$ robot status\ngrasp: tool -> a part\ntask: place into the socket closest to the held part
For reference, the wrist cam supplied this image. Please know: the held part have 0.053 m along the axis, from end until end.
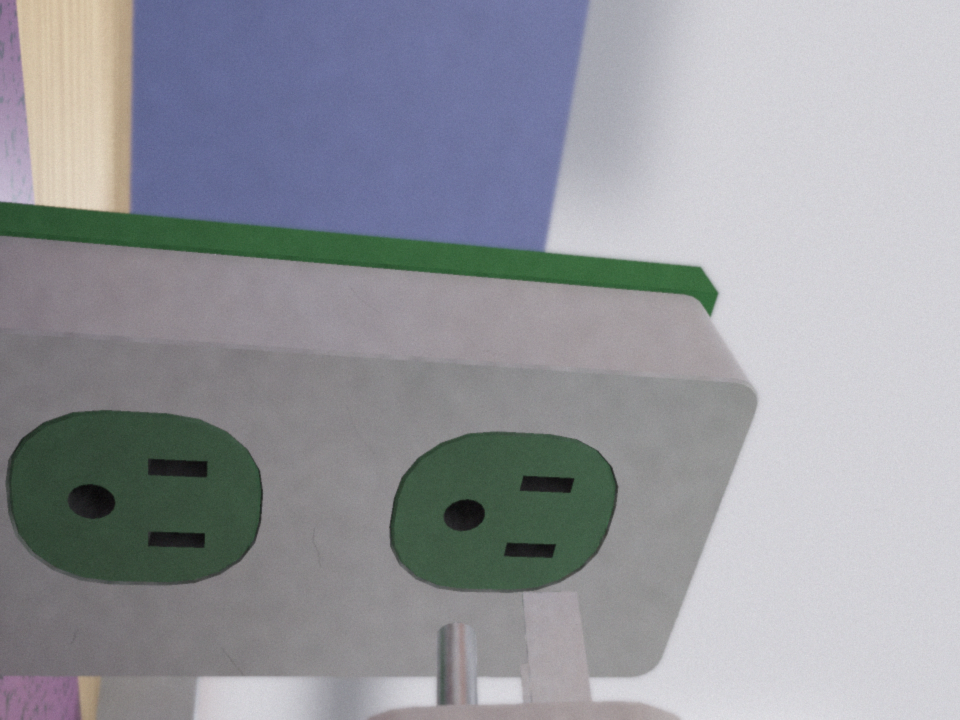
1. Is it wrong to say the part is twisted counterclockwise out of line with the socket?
No
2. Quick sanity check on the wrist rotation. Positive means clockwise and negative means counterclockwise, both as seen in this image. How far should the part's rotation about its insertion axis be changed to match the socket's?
10°
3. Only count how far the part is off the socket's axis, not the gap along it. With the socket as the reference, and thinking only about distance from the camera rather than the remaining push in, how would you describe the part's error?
Closer to the camera than the target
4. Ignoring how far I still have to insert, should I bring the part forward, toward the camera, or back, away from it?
I should bring it back.
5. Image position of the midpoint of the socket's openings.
x=504, y=516
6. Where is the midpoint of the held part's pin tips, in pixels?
x=504, y=631
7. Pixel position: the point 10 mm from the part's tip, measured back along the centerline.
x=509, y=701
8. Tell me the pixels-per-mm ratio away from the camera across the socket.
5.1
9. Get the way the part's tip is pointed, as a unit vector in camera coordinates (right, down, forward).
[-0.03, -0.57, 0.82]
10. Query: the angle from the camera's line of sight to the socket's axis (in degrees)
43
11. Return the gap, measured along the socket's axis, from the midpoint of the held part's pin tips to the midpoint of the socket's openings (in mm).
25.8
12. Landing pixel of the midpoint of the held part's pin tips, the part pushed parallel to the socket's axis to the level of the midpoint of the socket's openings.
x=476, y=492
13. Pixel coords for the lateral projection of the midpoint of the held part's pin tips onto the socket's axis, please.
x=536, y=656
